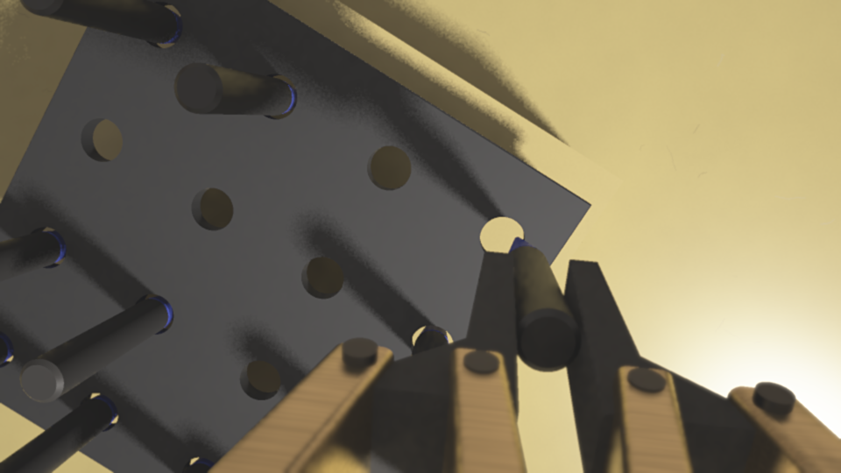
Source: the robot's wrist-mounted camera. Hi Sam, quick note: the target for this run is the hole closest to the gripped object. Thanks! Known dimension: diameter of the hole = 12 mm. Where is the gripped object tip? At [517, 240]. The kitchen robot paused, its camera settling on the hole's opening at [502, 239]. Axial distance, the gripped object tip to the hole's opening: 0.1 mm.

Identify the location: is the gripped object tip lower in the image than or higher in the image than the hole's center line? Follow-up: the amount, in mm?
lower, 0.2 mm
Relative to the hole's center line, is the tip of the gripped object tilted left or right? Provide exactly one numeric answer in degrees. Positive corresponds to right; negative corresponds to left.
0
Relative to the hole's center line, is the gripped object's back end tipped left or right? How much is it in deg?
0°
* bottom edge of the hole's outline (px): [501, 261]
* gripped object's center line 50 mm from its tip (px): [530, 282]
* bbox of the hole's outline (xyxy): [480, 217, 524, 261]
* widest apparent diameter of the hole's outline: 45 px
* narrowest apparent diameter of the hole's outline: 44 px
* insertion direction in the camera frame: [0.09, -0.16, 0.98]
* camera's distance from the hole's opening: 19.0 cm
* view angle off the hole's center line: 10°
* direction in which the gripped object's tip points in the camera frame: [0.09, -0.16, 0.98]
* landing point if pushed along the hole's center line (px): [517, 240]
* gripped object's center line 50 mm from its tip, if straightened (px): [530, 282]
